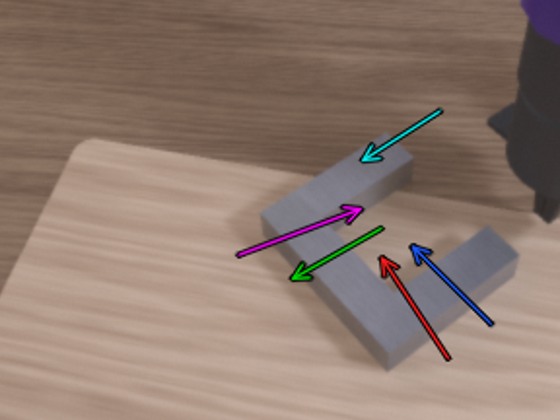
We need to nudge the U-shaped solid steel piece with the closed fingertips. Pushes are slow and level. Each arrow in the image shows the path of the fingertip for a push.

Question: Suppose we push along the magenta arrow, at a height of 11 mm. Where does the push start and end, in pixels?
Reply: From (238, 255) to (360, 209)

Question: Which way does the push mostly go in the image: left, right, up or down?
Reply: right

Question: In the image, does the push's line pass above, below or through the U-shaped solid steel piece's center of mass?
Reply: Above it

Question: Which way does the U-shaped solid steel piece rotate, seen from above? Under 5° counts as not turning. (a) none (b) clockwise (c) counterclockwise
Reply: b
